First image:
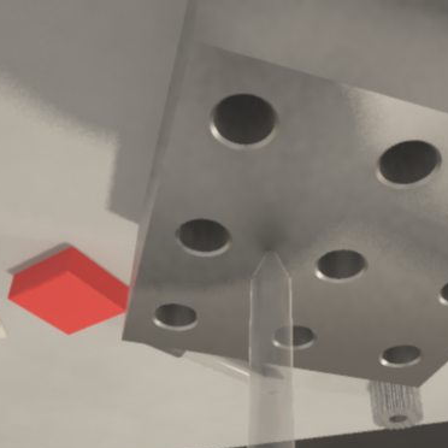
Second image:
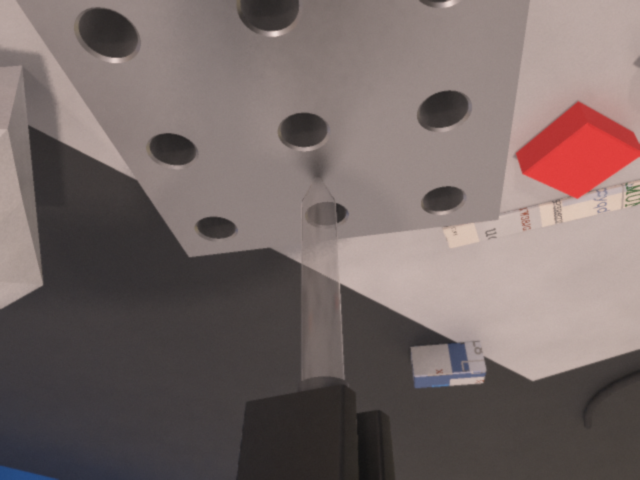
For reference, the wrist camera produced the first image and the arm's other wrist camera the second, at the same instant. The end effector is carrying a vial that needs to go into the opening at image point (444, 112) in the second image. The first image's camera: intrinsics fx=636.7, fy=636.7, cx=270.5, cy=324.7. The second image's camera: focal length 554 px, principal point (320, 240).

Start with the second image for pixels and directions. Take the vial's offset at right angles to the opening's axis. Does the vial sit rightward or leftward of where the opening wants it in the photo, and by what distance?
Leftward, 32.5 mm
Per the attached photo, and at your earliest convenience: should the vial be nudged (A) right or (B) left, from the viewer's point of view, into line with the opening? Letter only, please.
A
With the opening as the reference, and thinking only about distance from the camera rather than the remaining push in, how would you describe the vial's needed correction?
Closer to the camera
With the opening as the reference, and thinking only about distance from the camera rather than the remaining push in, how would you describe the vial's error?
Further from the camera than the target
